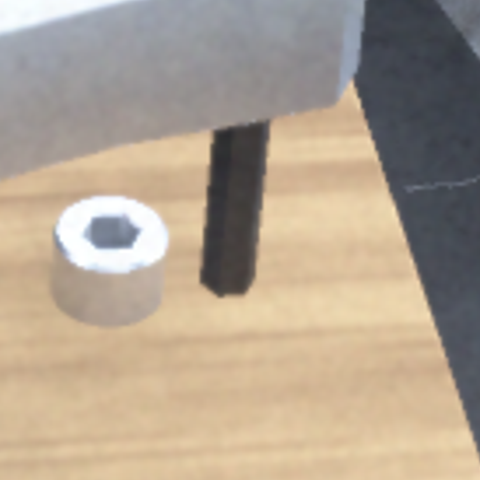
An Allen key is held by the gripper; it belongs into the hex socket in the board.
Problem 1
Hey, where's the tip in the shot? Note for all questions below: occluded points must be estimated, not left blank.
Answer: (226, 283)
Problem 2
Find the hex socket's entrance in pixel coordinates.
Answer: (110, 230)
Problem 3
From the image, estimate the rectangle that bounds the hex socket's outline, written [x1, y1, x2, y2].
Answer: [81, 213, 139, 248]
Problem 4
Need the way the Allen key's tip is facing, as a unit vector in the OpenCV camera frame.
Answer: [-0.02, 0.74, 0.68]
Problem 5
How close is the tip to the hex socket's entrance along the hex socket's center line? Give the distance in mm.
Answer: 1 mm
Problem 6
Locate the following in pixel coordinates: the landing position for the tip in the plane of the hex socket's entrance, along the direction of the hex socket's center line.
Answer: (225, 295)
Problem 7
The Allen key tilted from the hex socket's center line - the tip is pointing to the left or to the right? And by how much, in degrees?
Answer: 0.4° right
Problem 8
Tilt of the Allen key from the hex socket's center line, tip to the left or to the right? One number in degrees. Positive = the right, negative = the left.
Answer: 0.4
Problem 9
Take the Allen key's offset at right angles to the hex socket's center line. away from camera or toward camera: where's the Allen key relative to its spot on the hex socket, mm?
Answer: toward camera, 7 mm
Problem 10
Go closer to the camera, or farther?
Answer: Farther.
